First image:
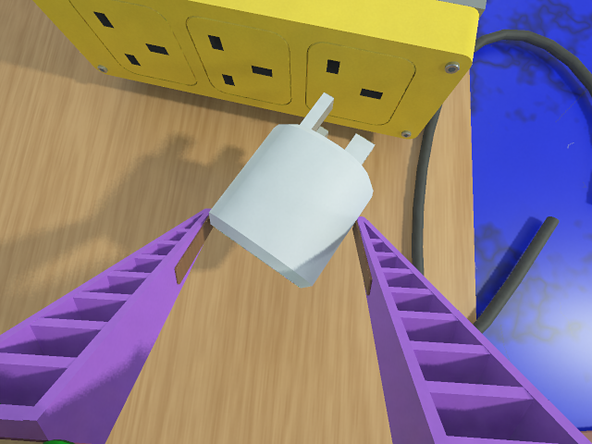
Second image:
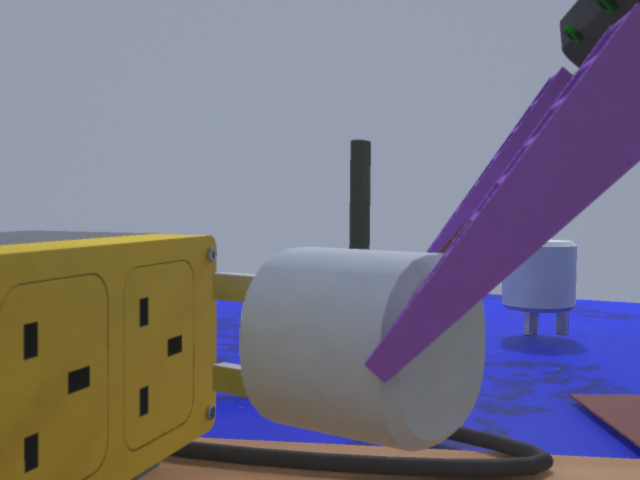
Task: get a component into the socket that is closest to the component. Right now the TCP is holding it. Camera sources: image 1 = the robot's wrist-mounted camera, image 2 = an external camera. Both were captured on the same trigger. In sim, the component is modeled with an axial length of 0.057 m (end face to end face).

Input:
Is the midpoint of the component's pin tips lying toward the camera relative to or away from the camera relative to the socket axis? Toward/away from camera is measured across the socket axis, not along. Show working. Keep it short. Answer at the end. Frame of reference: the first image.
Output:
The first image: tip at (347,130), socket at (353,90)
The second image: tip at (243,326), socket at (161,350)
Let g be the gap along the axis, d the offset away from the first image's camera, and s the offset to the right in the first image
s ≈ 1.5 mm
In the first image it looks 13.7 mm out along the axis: 0.81 g + 0.58 d = 13.7
In the second image it looks -7.3 mm across the axis (down is positive): 0.98 d - 0.22 s = -7.3
Solving: g = 22.0 mm, d = -7.1 mm
Final answer: toward
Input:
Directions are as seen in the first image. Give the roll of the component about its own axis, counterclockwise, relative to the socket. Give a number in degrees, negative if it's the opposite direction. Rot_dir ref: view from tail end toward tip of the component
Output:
1
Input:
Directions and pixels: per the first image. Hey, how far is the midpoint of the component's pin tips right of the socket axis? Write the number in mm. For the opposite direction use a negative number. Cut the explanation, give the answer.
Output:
1.5
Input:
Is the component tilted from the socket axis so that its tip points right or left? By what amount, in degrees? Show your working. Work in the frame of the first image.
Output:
Tip at (347,130)
50 mm back along its center line: (269,240)
If it were straight, that would be at (317,261)
The difference has a component of 52.4 px left
At about 2.92 px/mm, that's 52.4 / 2.92 = 17.9 mm
Its tail end leans asin(17.9 / 50) = 21° that way, so its tip points right
Final answer: 21 deg right
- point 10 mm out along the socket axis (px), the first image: (348,111)
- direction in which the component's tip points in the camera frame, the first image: [0.57, -0.80, 0.17]
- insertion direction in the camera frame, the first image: [0.24, -0.95, 0.20]
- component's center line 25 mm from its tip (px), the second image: (323,336)
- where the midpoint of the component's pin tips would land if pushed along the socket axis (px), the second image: (164,321)
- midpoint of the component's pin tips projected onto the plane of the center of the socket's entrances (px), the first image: (359,79)
